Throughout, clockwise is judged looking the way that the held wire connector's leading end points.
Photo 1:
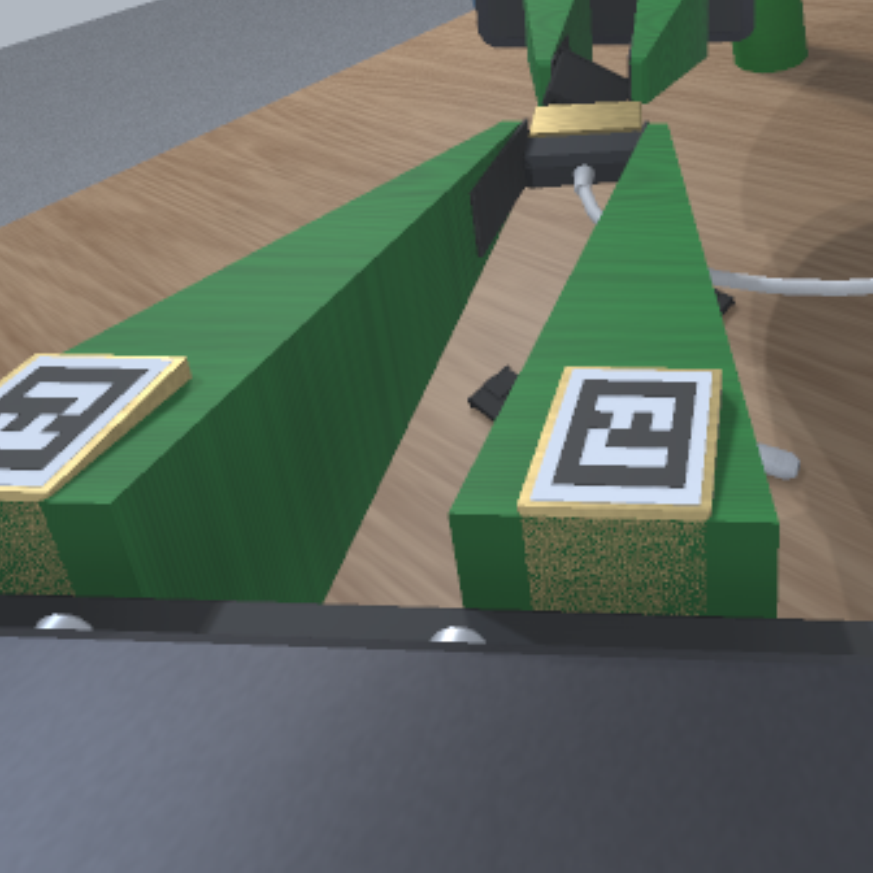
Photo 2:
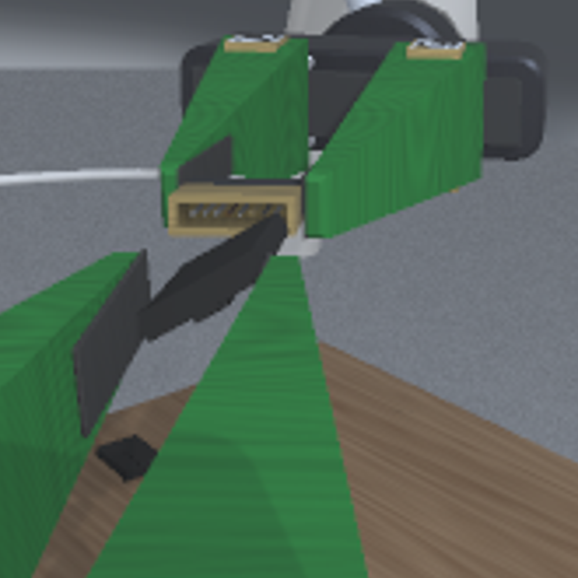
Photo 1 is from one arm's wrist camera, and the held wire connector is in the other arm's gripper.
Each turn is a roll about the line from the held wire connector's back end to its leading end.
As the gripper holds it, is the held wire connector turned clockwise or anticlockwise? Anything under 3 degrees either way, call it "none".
anticlockwise
